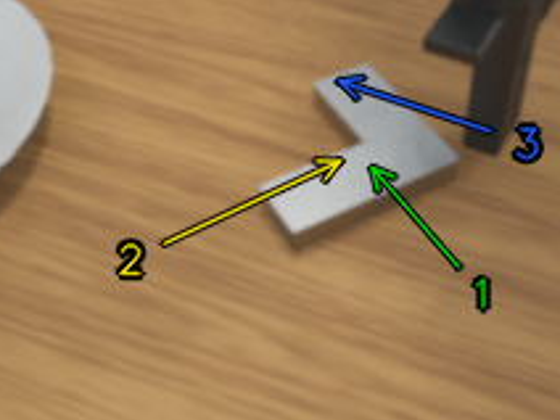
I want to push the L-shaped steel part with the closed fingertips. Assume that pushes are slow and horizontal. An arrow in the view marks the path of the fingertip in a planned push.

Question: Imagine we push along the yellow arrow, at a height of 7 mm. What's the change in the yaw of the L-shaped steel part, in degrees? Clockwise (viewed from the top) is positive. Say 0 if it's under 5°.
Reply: 0
